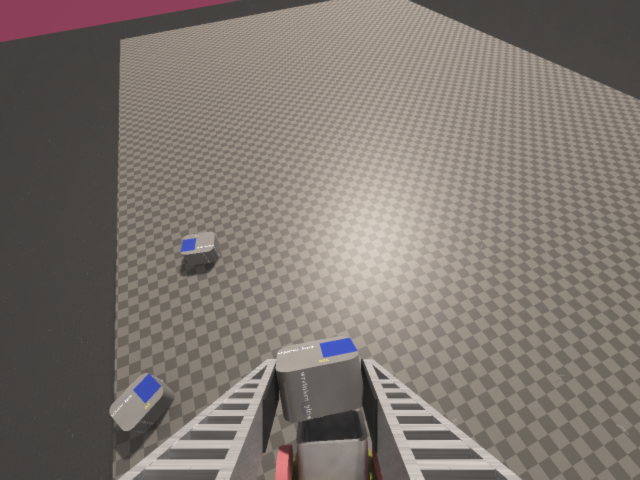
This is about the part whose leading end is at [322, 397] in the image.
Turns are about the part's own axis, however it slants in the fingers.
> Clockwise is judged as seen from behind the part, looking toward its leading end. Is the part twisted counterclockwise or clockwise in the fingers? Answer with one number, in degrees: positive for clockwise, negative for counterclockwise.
-6
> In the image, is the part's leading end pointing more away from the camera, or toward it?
Away
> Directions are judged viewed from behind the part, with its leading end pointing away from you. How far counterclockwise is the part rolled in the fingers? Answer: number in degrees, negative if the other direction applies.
+6
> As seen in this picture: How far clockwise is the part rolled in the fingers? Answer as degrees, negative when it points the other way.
-6
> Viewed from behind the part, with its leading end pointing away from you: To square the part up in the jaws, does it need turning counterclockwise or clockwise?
Clockwise
